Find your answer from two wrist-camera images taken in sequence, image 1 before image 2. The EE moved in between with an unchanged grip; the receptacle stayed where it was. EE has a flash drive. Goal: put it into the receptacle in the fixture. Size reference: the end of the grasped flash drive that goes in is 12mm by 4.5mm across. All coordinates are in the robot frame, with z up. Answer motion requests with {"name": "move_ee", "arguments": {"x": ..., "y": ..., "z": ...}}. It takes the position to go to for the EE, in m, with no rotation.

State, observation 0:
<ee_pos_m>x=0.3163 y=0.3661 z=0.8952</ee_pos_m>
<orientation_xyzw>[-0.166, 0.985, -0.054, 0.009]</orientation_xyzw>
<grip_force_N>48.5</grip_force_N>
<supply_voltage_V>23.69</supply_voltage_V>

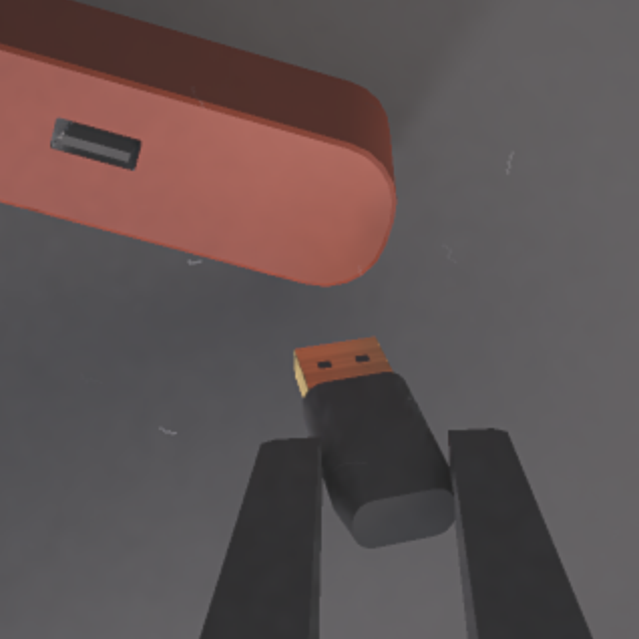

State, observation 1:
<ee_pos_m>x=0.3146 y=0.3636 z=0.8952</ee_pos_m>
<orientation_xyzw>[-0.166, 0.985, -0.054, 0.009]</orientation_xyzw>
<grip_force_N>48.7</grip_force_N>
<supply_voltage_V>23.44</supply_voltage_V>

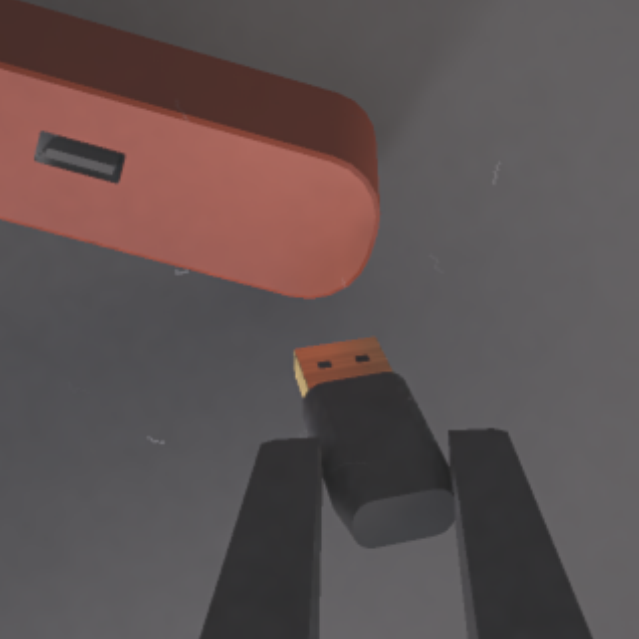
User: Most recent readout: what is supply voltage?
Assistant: 23.44 V

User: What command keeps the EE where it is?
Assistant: {"name": "move_ee", "arguments": {"x": 0.3146, "y": 0.3636, "z": 0.8952}}

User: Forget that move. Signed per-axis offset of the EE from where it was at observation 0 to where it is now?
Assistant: x=-0.0017 y=-0.0025 z=0.0000
